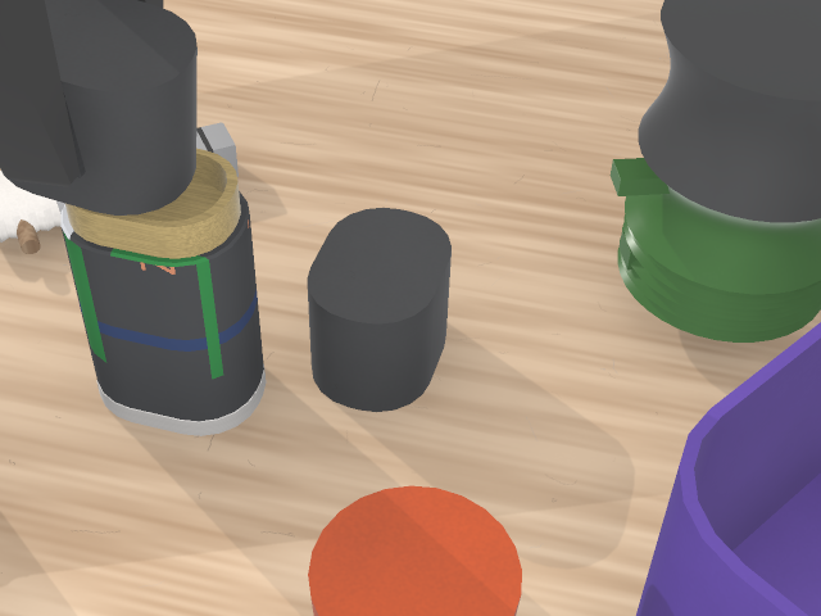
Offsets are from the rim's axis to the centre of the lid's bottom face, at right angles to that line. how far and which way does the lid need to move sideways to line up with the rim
10.1 mm right
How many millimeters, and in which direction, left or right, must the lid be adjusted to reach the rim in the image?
10.1 mm, right
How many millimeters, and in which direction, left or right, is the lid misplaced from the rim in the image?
10.1 mm, left
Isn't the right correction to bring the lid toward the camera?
Yes
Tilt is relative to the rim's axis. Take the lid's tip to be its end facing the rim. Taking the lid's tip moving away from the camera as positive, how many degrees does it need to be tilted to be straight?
-3°
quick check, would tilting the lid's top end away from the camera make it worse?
no
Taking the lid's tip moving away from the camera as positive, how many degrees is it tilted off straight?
3°
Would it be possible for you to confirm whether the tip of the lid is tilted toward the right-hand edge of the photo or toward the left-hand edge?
It is tilted toward the left-hand edge.
